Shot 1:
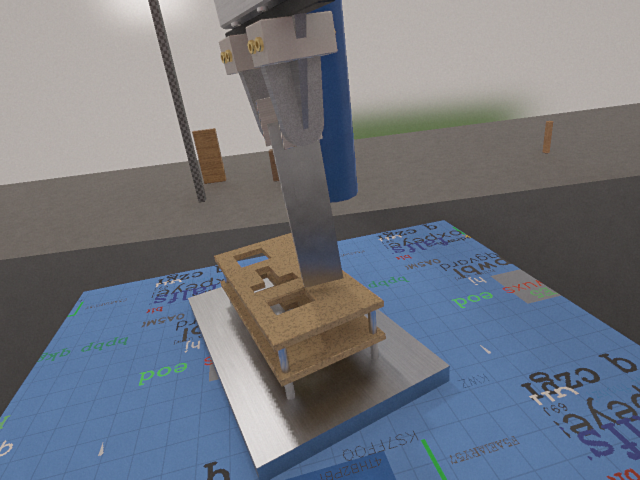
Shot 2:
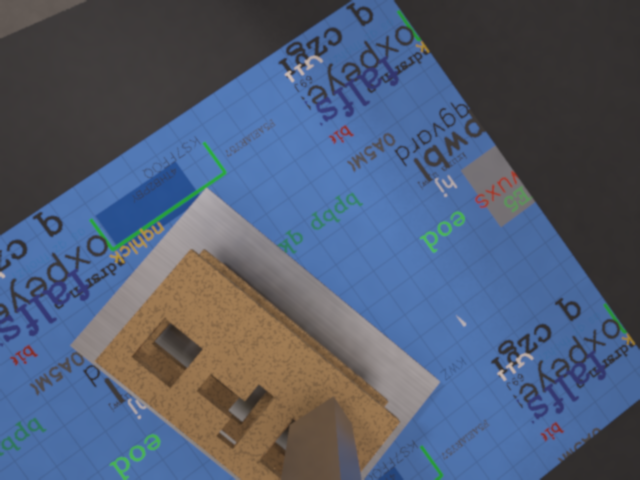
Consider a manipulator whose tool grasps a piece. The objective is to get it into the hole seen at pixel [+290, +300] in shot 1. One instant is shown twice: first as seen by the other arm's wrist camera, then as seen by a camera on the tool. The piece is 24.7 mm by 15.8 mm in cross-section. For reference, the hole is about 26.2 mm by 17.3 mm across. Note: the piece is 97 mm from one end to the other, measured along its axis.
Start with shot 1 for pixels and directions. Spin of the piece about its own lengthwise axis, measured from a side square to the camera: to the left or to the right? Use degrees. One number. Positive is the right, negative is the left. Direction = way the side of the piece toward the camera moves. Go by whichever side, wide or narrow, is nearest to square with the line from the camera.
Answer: 5
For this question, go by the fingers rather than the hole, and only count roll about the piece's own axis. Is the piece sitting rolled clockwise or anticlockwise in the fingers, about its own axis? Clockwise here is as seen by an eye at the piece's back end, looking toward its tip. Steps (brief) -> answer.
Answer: Across its tip, its midline runs from (302, 282) to (340, 272)
Square in the fingers, that would run from (305, 285) to (337, 269)
So it's rolled about 21° clockwise
So: Clockwise
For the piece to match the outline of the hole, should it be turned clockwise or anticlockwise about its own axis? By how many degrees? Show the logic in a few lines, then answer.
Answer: Across its tip, its midline runs from (302, 282) to (340, 272)
Matched to the hole, that would run from (304, 284) to (338, 270)
So it's rolled about 17° clockwise
So: 17 deg anticlockwise
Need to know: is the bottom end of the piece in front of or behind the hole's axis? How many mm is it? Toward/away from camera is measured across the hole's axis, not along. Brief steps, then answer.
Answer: Shot 1: tip at (321, 277), hole at (290, 300)
Shot 2: tip at (320, 424), hole at (289, 452)
Let g be the gap along the axis, d the offset away from shot 1's camera, and s the offset to the right in shot 1
s ≈ 21.3 mm
In shot 1 it looks 10.8 mm out along the axis: 0.85 g + 0.53 d - 0.03 s = 10.8
In shot 2 it looks -11.5 mm out along the axis: 0.48 g - 0.75 d - 0.46 s = -11.5
Solving: g = 8.6 mm, d = 7.8 mm
So: 7.8 mm behind
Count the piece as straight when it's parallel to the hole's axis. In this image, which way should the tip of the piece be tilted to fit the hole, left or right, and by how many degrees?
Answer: Left, 4 degrees
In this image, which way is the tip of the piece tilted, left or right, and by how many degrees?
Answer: Right, 4 degrees
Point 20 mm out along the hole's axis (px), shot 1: (286, 272)
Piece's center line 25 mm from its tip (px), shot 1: (314, 241)
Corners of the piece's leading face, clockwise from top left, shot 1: (301, 276), (337, 267), (343, 278), (304, 288)
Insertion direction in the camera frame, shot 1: [0.11, 0.91, 0.40]
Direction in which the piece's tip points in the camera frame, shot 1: [0.18, 0.90, 0.40]
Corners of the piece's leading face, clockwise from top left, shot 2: (289, 424), (333, 396), (352, 424), (308, 452)
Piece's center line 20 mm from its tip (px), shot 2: (321, 449)
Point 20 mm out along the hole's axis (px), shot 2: (288, 478)
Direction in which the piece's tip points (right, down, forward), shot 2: [0.00, 0.00, 1.00]
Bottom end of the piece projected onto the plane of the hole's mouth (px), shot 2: (319, 416)
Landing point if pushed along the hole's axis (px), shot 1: (323, 288)
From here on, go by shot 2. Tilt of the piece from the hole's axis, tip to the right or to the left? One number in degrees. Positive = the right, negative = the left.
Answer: 3
